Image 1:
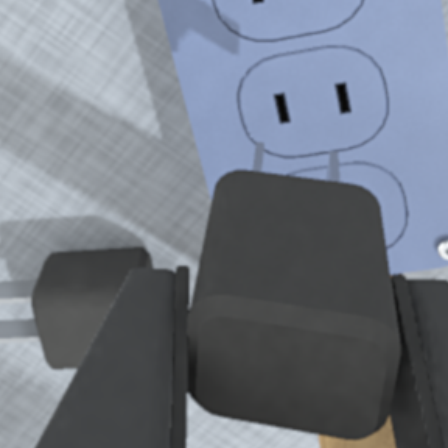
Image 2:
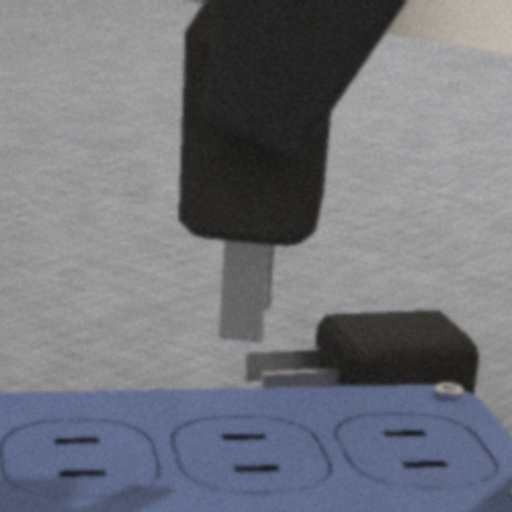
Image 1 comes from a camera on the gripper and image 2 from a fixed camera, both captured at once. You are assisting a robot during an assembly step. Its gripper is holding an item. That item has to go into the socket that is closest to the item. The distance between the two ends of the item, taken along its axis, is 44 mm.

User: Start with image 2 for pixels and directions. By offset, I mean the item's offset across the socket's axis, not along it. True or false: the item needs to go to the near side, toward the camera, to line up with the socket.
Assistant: False

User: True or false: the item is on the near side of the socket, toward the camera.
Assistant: True

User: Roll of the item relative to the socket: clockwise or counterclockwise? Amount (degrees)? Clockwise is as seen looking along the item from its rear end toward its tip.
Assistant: 16° clockwise

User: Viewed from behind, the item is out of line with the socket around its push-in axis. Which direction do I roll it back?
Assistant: Counterclockwise

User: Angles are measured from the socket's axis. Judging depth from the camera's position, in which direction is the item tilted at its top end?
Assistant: Toward the camera's position

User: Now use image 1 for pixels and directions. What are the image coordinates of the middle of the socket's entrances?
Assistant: (312, 103)

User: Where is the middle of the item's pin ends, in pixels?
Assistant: (295, 160)

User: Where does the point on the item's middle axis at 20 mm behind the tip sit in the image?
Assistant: (292, 238)

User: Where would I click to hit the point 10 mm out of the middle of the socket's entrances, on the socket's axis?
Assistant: (316, 129)

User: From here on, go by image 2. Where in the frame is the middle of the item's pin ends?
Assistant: (245, 322)

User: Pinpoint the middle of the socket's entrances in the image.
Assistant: (250, 452)

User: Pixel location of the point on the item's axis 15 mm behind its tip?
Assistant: (251, 225)

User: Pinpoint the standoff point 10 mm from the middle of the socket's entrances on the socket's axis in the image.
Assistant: (253, 394)

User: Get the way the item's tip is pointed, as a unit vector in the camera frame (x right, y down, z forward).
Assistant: [-0.06, 0.82, 0.57]

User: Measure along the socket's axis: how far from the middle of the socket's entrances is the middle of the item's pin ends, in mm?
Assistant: 23 mm

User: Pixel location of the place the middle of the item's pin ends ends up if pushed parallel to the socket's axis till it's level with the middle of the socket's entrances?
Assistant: (238, 464)

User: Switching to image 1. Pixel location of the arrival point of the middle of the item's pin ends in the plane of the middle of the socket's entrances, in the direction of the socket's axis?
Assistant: (288, 95)
